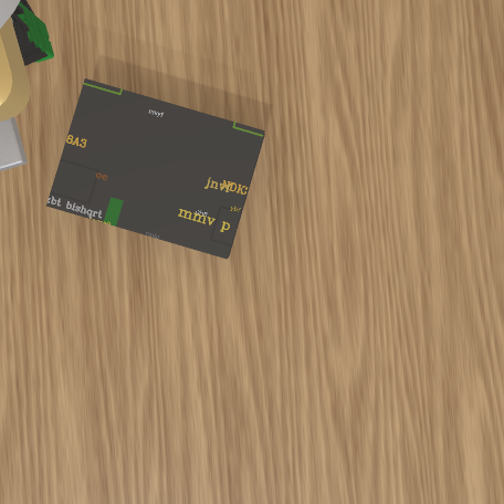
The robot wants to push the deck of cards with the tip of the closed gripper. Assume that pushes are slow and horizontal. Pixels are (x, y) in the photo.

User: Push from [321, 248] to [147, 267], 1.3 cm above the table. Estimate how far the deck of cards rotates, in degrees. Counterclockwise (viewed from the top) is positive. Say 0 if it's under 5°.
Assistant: -37
